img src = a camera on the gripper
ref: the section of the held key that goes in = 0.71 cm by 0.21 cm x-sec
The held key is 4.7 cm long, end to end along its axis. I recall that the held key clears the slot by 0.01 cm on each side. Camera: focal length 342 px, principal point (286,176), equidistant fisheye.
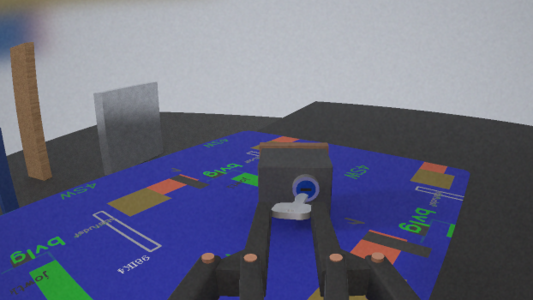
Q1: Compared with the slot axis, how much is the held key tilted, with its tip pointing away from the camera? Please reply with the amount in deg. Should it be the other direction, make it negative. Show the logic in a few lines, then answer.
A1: Tip at (302,195)
30 mm back along its center line: (294,207)
If it were straight, that would be at (305,218)
The difference has a component of 11.1 px toward the camera
At about 1.69 px/mm, that's 11.1 / 1.69 = 6.6 mm
Its rear end leans asin(6.6 / 30) = 13° that way, so its tip points away from the camera
Answer: 13
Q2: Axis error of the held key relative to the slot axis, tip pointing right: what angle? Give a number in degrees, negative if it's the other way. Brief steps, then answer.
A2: Tip at (302,195)
30 mm back along its center line: (294,207)
If it were straight, that would be at (305,218)
The difference has a component of 9.1 px left
At about 1.9 px/mm, that's 9.1 / 1.9 = 4.8 mm
Its rear end leans asin(4.8 / 30) = 9° that way, so its tip points right
Answer: 9
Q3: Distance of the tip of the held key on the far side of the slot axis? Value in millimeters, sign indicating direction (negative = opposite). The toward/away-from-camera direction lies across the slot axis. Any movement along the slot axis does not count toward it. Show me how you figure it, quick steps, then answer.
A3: Tip at (302,195), slot at (305,189)
Gap along the axis ≈ 15.4 mm
Pushed straight in, it lands at (301,185)
Its miss has a component of 4.7 px toward the camera
Scale that way ≈ 1.42 px/mm
Offset = 4.7 / 1.42 = 3.3 mm
Answer: -3.3
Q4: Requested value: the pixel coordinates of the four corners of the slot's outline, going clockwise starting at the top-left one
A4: (300,187), (311,187), (311,191), (300,191)
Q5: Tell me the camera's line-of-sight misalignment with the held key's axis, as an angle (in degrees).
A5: 15°
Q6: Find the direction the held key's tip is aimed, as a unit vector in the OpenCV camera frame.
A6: [0.19, -0.16, 0.97]
